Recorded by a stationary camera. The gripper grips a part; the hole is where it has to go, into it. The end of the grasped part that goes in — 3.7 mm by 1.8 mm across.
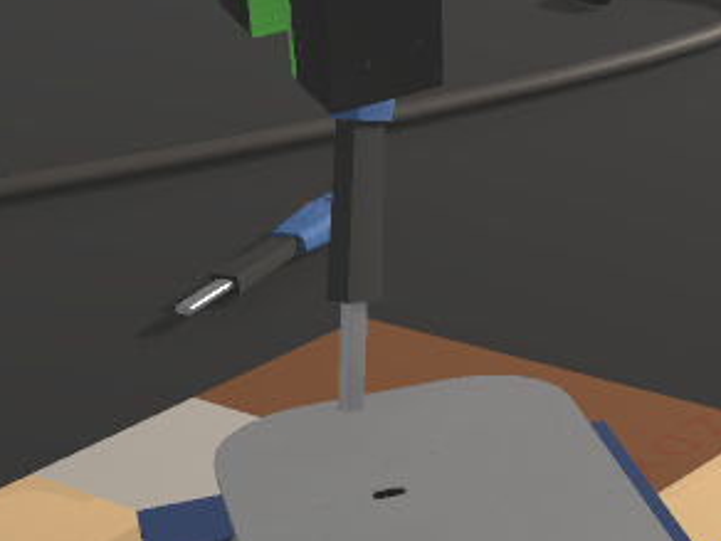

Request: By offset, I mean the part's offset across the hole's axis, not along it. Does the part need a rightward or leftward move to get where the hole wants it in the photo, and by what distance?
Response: Rightward, 3.2 mm
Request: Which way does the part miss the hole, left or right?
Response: left
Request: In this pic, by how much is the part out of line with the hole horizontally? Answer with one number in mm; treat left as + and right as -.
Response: +3.2 mm
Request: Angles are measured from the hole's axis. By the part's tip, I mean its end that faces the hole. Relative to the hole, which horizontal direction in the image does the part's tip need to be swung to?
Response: Right
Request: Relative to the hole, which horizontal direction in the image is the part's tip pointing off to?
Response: Left
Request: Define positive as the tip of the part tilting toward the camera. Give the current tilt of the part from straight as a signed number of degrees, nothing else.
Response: 14.1
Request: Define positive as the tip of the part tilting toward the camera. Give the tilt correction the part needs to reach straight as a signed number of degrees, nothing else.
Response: -14.1
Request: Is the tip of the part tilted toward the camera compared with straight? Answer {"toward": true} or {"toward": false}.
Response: {"toward": true}
